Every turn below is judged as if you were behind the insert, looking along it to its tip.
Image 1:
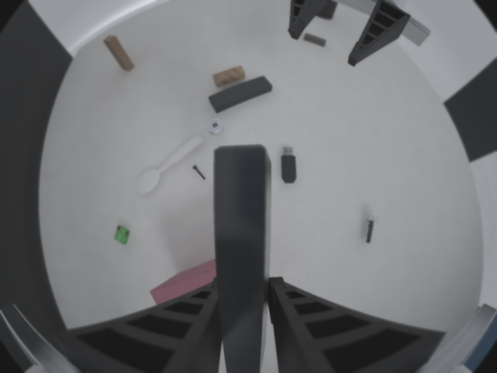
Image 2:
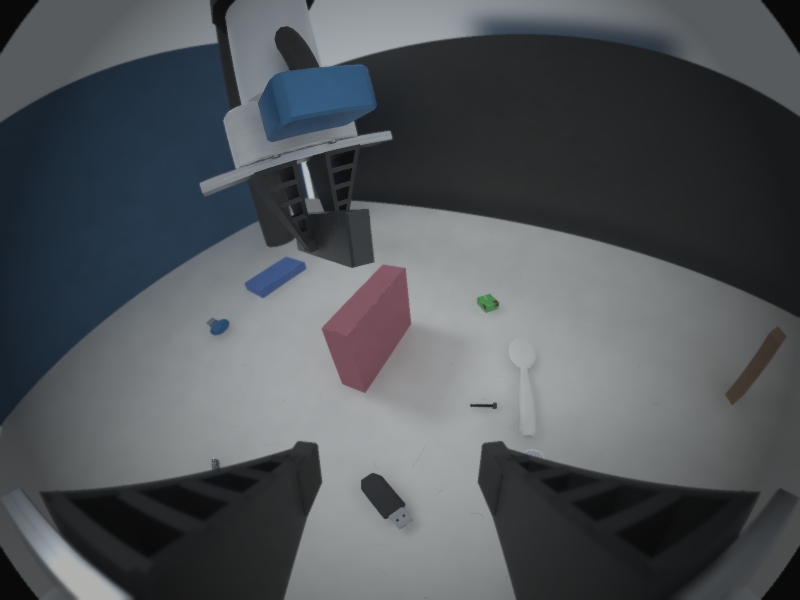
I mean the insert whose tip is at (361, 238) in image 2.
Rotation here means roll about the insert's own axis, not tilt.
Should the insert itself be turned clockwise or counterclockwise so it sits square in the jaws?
clockwise
